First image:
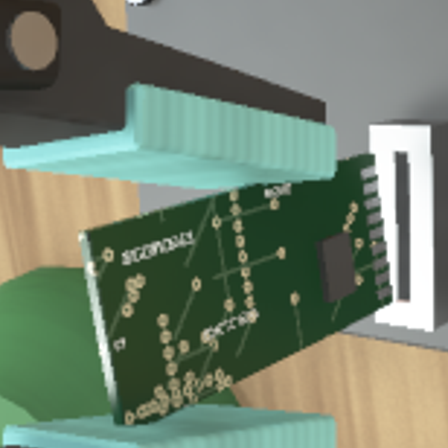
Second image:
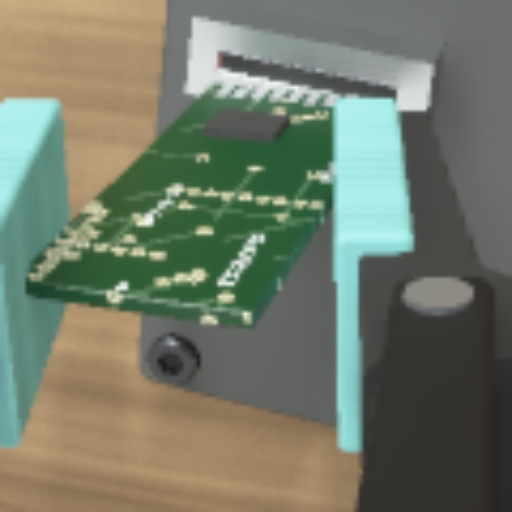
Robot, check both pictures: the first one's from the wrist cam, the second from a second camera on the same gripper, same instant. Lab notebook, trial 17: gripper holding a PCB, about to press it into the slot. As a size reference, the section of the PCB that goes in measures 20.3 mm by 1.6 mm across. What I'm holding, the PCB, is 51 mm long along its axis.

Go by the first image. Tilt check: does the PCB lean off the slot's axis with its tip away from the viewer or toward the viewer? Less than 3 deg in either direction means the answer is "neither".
neither
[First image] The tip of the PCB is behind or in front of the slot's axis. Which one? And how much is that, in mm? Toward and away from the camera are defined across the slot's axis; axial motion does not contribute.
0.4 mm in front
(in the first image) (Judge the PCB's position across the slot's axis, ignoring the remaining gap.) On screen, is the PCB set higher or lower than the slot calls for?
higher
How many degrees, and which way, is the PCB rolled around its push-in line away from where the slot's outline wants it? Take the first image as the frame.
7° counterclockwise.
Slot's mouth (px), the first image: [402, 227]
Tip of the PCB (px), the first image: [380, 228]
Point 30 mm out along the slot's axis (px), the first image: [269, 279]
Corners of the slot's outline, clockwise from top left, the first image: [393, 152], [407, 152], [410, 302], [396, 300]
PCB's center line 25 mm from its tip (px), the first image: [265, 272]
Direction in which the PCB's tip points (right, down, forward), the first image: [0.60, -0.25, 0.76]
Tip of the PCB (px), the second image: [302, 97]
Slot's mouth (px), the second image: [306, 79]
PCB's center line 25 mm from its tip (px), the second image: [230, 183]
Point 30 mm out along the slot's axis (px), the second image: [223, 178]
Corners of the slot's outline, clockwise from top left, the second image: [219, 52], [397, 88], [395, 106], [218, 70]
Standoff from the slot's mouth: 5.7 mm
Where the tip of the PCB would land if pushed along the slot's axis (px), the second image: [315, 81]
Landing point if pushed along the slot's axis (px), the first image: [401, 220]
